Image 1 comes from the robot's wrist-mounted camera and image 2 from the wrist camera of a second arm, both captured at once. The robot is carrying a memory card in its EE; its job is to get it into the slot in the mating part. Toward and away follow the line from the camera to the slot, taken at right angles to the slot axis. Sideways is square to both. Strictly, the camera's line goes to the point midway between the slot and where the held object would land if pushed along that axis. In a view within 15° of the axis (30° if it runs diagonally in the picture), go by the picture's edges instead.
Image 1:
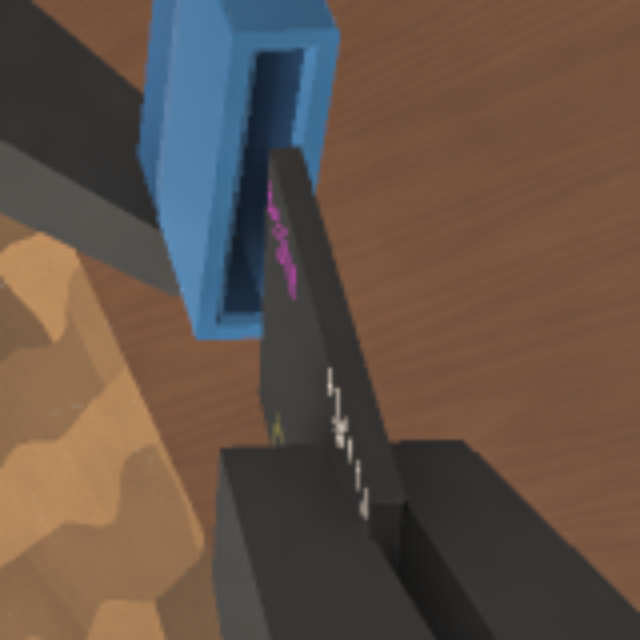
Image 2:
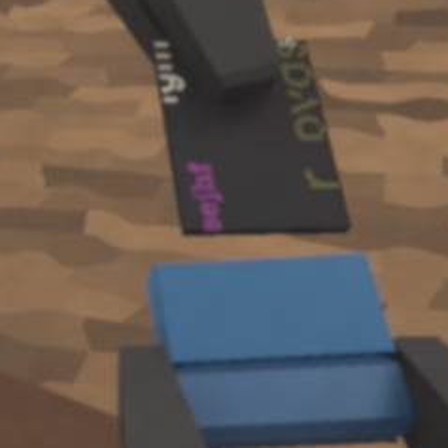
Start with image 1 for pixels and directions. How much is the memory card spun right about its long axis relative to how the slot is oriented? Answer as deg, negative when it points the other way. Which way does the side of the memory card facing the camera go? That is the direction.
-4

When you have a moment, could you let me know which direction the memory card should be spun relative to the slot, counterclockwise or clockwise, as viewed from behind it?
Clockwise

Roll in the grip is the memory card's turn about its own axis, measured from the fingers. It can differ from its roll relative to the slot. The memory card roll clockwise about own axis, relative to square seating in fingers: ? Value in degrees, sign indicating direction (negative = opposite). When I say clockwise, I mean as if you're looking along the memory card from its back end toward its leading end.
-4

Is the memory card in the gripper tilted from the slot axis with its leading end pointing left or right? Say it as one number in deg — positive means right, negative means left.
4

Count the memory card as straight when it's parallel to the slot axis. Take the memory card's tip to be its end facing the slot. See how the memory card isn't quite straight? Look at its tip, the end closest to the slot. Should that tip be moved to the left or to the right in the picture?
Left

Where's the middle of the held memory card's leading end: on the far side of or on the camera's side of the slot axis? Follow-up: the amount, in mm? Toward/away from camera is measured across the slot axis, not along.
far side, 3 mm

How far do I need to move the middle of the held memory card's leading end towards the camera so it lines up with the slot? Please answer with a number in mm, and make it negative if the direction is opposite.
3
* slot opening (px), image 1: (264, 192)
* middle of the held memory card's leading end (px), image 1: (278, 273)
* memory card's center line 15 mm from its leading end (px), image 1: (319, 427)
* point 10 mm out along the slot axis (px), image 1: (299, 285)
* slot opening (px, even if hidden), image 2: (254, 269)
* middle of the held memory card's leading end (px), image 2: (266, 232)
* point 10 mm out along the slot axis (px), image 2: (239, 205)
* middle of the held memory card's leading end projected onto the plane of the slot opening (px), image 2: (275, 268)
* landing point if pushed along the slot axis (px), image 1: (259, 223)

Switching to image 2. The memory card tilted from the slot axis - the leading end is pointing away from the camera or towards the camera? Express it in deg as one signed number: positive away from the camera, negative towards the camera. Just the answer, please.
3

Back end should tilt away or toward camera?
away
